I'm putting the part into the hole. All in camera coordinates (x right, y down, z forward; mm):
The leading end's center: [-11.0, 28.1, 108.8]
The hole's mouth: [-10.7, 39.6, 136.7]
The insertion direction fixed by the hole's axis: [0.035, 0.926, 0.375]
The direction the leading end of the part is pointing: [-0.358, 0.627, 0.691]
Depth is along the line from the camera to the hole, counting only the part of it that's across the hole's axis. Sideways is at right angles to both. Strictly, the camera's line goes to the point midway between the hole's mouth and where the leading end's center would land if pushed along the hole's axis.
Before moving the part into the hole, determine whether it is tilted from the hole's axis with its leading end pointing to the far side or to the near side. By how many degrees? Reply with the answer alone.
Far side, 29°

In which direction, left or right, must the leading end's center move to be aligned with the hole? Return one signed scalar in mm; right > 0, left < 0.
2.4

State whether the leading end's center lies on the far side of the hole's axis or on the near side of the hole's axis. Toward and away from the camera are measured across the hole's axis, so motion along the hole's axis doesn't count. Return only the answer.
Near side

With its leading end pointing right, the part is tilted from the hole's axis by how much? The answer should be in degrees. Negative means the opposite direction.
-19
